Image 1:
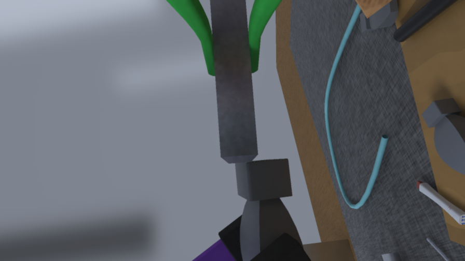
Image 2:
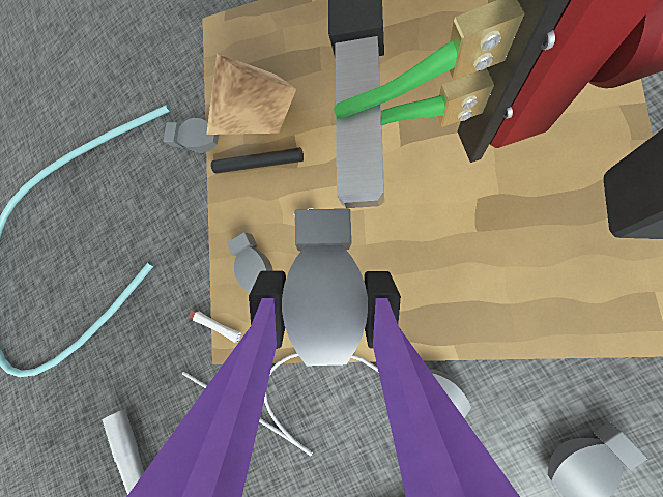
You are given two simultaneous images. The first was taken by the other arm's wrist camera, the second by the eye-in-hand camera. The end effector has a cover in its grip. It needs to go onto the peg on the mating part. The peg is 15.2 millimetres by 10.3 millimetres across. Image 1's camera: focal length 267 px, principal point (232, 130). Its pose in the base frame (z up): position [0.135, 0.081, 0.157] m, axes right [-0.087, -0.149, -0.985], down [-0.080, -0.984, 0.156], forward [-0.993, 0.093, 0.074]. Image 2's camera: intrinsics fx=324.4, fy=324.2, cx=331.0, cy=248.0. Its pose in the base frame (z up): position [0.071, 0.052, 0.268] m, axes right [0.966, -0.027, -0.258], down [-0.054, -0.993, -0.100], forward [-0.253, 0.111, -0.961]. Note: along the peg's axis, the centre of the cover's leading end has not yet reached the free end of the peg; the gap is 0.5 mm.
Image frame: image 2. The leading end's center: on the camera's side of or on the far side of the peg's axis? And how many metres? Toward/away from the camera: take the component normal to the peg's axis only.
far side, 0.0094 m

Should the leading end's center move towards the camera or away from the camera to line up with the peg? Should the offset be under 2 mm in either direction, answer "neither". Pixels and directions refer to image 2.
towards

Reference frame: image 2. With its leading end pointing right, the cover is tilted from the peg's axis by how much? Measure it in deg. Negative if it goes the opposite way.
-1.2

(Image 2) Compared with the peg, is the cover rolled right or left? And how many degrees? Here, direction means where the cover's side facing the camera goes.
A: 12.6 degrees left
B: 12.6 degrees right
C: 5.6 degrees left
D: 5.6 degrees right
B

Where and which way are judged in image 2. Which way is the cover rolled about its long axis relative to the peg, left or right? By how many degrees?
right, 12.6 degrees

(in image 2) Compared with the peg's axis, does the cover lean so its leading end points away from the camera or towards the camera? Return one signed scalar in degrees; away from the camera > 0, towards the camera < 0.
-1.1
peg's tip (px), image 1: (239, 162)
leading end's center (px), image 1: (259, 160)
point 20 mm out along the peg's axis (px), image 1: (244, 230)
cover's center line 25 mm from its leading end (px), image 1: (267, 232)
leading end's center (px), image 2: (322, 214)
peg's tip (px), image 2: (361, 204)
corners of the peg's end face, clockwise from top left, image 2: (343, 202), (377, 200), (378, 206), (346, 208)
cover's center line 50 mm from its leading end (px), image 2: (326, 356)
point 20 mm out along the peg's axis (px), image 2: (363, 263)
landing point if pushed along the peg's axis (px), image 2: (322, 213)
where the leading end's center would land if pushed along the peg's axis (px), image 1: (259, 159)

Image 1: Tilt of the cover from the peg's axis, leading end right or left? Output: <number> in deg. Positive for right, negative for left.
-1.3

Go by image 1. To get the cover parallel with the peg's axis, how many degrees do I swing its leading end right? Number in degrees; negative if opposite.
1.3
